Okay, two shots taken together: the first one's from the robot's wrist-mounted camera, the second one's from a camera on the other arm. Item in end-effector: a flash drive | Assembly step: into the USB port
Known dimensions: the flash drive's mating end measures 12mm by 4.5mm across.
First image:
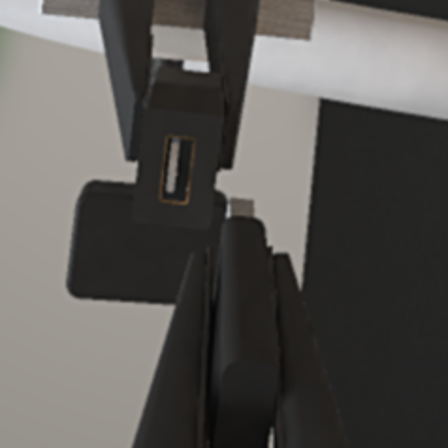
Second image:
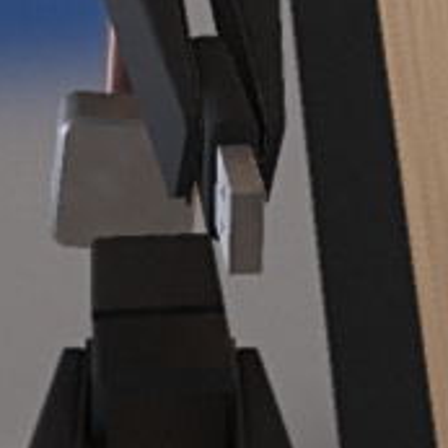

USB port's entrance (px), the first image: [177, 169]
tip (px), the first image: [237, 229]
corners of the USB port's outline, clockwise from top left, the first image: [168, 136], [193, 139], [186, 202], [160, 199]
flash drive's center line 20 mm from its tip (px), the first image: [239, 297]
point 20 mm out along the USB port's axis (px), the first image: [169, 230]
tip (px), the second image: [246, 233]
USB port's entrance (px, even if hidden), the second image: [152, 312]
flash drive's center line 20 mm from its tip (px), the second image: [225, 155]
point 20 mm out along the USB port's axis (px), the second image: [144, 218]
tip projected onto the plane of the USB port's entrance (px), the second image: [251, 252]
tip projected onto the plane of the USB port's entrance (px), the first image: [237, 218]

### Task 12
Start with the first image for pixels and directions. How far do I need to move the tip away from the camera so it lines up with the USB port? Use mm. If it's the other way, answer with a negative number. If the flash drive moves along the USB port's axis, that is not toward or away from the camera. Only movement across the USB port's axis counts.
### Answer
-9.0

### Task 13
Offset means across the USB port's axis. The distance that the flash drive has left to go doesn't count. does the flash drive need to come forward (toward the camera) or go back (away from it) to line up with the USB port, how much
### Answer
forward, 9.0 mm

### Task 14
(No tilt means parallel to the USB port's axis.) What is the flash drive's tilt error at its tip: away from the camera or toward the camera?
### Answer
The tip is off by 2° away from the camera.

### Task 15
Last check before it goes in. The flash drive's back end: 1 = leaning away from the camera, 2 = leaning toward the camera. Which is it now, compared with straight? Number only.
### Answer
2

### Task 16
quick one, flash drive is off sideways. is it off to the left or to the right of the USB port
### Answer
to the right

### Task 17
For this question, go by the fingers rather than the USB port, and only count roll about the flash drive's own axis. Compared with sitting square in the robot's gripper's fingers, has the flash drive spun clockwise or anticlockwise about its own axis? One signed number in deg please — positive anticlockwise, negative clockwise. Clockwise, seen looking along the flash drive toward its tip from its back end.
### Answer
-7

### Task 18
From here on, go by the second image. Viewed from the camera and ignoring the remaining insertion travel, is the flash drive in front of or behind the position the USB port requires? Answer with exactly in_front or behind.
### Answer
in_front

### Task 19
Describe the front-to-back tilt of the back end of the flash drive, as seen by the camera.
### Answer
Leaning away from the camera

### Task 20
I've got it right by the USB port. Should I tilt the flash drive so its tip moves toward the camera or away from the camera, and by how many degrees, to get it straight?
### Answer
Tip away from the camera, 2°
